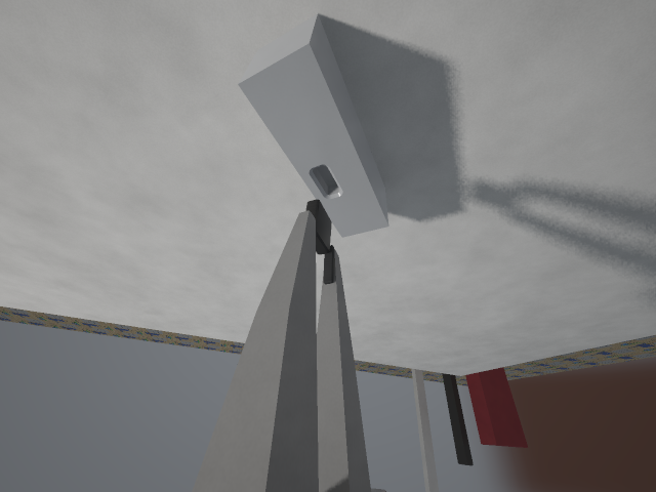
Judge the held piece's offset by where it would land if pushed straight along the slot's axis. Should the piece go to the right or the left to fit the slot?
It should go to the right.
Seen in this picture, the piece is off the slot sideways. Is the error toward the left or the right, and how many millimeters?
Toward the left, 1.9 mm
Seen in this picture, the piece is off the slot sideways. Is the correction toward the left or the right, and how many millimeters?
Toward the right, 1.9 mm
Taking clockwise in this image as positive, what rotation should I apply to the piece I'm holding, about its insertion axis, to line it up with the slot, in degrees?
-4°
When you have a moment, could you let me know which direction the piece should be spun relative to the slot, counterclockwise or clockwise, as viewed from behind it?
Counterclockwise
